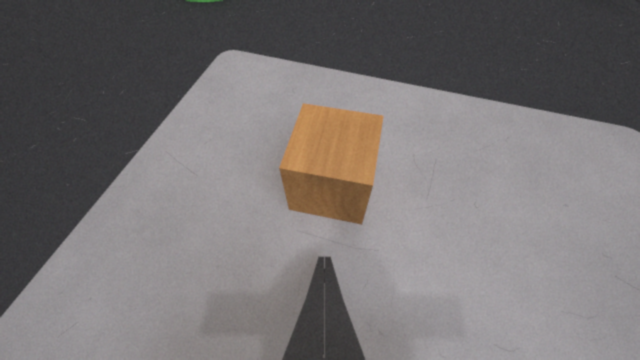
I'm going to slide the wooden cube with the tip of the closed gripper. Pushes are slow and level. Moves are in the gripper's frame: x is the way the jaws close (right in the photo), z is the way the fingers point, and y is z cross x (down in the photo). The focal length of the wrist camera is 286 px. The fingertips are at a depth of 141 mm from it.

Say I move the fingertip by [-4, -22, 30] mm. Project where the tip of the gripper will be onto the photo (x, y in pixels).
[318, 196]

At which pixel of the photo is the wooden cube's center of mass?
[333, 165]

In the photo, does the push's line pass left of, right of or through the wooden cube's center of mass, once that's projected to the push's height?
Left of it

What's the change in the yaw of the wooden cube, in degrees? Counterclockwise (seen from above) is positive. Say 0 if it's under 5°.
-8
